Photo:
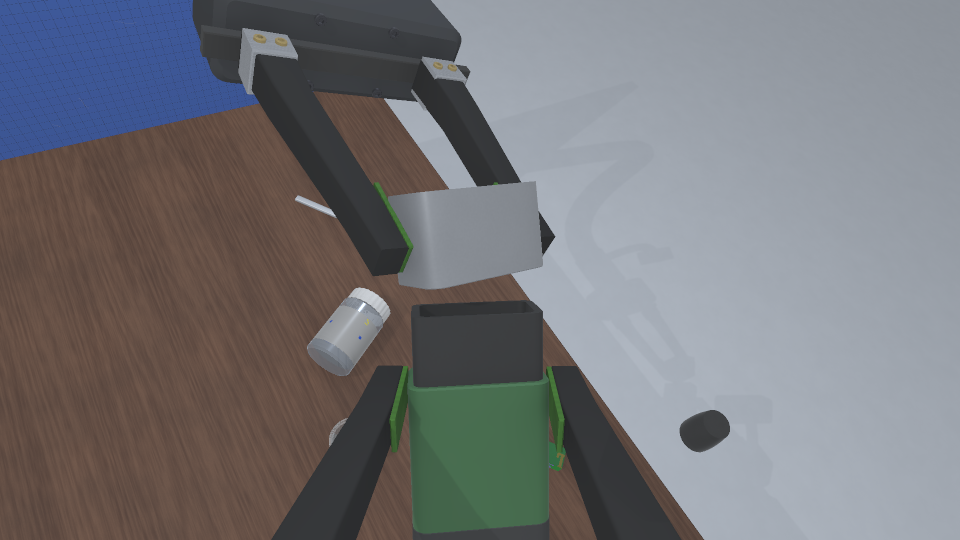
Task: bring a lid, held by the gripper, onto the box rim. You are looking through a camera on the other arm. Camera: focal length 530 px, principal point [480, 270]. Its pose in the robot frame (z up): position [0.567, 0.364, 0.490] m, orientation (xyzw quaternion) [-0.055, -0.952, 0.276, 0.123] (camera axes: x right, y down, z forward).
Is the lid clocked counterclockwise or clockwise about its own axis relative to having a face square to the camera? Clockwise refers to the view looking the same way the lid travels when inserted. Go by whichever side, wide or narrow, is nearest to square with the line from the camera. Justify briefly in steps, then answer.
Across its leading end, its midline runs from [412, 287] to [524, 263]
Square to the camera, that would run from [403, 282] to [541, 267]
So it's rolled about 34° counterclockwise
So: Counterclockwise
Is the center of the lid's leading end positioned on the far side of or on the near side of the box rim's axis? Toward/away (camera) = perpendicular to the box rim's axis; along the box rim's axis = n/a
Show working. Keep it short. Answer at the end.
Leading end at [472, 274], box rim at [475, 308]
Gap along the axis ≈ 10.8 mm
Pushed straight on, it lands at [473, 305]
Its miss has a component of 2.9 px to the far side
Scale that way ≈ 0.6 px/mm
Offset = 2.9 / 0.6 = 4.8 mm
So: Far side
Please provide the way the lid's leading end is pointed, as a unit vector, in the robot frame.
[-0.10, 0.77, -0.62]
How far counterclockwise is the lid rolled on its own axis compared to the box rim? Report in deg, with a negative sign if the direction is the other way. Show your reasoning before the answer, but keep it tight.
Across its leading end, its midline runs from [412, 287] to [524, 263]
Matched to the box rim, that would run from [403, 282] to [540, 266]
So it's rolled about 30° counterclockwise
So: 30
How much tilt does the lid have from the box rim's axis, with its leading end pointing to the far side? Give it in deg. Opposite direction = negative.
0
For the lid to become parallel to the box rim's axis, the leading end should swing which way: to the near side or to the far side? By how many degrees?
0°
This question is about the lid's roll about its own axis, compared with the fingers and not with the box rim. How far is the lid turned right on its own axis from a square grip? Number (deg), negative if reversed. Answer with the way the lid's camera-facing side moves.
0
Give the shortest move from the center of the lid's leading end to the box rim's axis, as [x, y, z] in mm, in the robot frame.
[0.6, 3.1, 3.7]
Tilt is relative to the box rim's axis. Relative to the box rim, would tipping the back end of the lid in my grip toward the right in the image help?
Yes
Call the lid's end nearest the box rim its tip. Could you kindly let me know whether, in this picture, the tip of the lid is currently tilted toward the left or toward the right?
The tip is tilted toward the right.
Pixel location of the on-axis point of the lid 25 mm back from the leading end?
[464, 201]
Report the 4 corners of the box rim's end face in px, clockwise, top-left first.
[411, 304], [530, 299], [544, 312], [410, 318]
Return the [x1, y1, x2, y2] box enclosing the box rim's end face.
[410, 299, 544, 318]
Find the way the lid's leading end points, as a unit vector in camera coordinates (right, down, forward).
[0.10, 0.98, 0.14]
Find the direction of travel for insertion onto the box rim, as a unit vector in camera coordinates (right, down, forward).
[0.02, 0.99, 0.13]
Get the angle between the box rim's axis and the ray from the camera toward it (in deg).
78°
